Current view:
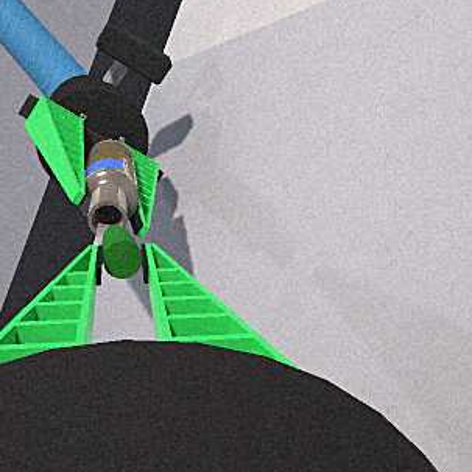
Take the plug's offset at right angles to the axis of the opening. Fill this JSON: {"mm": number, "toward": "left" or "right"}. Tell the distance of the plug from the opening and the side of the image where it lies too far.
{"mm": 3.6, "toward": "right"}
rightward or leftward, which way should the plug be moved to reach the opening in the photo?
leftward
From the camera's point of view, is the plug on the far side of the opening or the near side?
The near side
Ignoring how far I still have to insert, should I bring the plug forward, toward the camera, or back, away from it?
I should bring it back.
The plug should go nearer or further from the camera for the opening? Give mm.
Further, 1.9 mm.
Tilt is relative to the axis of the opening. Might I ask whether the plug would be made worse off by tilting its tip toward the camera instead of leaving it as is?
No
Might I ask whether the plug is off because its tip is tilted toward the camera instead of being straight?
No
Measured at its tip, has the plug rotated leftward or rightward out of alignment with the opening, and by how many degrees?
Leftward, 6.1°
